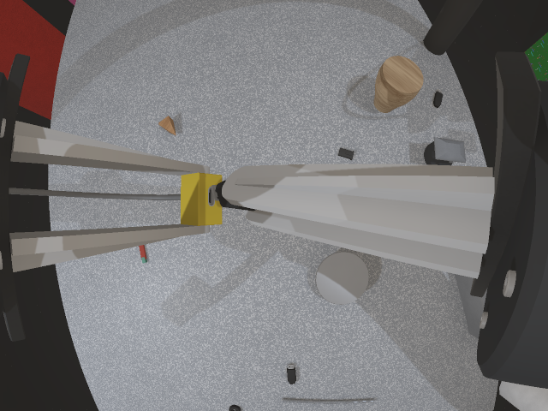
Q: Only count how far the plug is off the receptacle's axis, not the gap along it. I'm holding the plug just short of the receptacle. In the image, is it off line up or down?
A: up

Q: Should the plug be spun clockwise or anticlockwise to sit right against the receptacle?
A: clockwise

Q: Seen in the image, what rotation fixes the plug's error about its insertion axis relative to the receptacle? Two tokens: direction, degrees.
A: clockwise 26

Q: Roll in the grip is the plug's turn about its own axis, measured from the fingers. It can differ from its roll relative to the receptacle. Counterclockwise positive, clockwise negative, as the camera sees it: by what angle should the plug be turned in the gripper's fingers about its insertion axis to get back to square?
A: 31°

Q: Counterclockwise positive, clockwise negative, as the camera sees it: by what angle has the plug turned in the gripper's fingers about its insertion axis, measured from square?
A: -31°
